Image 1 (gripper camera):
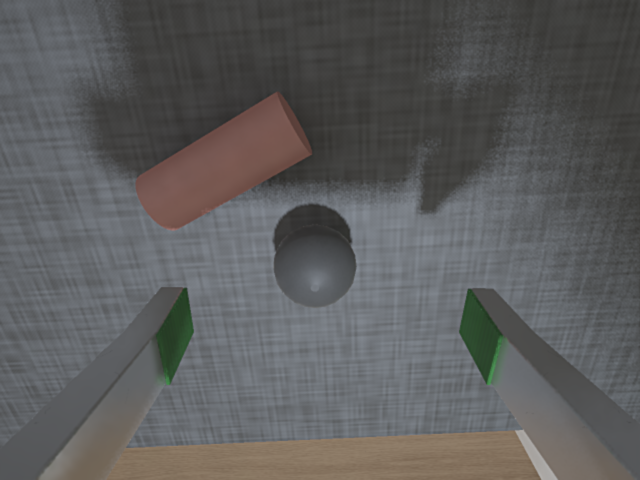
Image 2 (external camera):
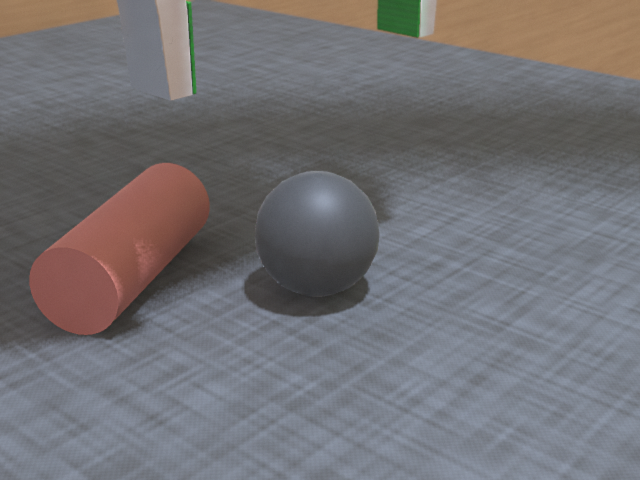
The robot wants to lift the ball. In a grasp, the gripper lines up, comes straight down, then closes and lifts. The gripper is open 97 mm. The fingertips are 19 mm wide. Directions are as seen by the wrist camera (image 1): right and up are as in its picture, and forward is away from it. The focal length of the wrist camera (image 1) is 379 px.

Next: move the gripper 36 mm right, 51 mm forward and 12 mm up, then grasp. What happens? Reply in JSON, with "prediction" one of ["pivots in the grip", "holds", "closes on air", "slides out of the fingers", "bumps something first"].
{"prediction": "bumps something first"}
